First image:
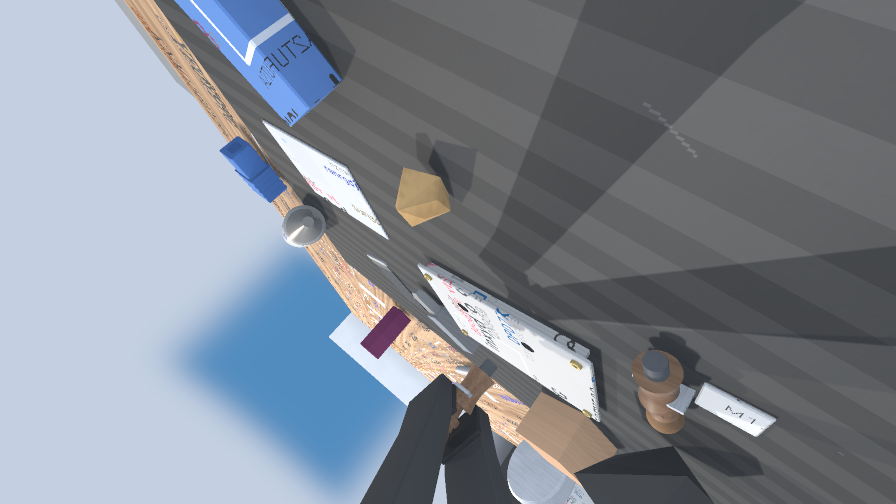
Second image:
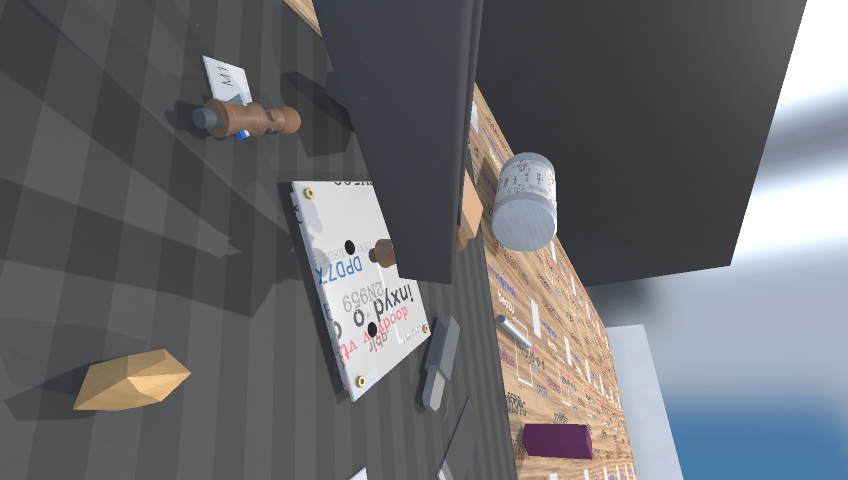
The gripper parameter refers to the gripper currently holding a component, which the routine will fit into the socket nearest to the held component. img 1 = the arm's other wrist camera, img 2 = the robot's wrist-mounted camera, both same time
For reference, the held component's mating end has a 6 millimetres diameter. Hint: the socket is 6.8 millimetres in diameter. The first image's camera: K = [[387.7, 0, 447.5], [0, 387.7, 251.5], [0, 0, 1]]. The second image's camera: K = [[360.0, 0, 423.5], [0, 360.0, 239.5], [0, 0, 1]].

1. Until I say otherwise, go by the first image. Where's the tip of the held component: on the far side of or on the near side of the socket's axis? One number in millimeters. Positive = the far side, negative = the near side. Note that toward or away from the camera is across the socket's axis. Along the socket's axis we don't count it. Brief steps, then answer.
The first image: tip at (491, 363), socket at (527, 347)
The second image: tip at (372, 255), socket at (349, 247)
Let g be the gap along the axis, d the offset away from the first image's camera, and s the offset to the right in the first image
s ≈ -7.8 mm
In the first image it looks 14.1 mm out along the axis: 0.97 g + 0.24 d + 0.01 s = 14.1
In the second image it looks 5.7 mm across the axis (down is positive): 0.4 d - 0.92 s = 5.7
Solving: g = 15.5 mm, d = -3.7 mm
Answer: -3.7
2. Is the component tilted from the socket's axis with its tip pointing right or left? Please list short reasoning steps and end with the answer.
Tip at (491, 363)
20 mm back along its center line: (460, 402)
If it were straight, that would be at (462, 403)
The difference has a component of 1.9 px left
At about 2.61 px/mm, that's 1.9 / 2.61 = 0.7 mm
Its back end leans asin(0.7 / 20) = 2° that way, so its tip points right
Answer: right
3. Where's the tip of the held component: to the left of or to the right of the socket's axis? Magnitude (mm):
left, 7.8 mm
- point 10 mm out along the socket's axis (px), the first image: (514, 366)
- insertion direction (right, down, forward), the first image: [0.63, -0.72, 0.30]
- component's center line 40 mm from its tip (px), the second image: (461, 236)
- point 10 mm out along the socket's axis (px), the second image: (367, 242)
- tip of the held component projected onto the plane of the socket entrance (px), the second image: (344, 263)
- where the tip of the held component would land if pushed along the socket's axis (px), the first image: (513, 334)
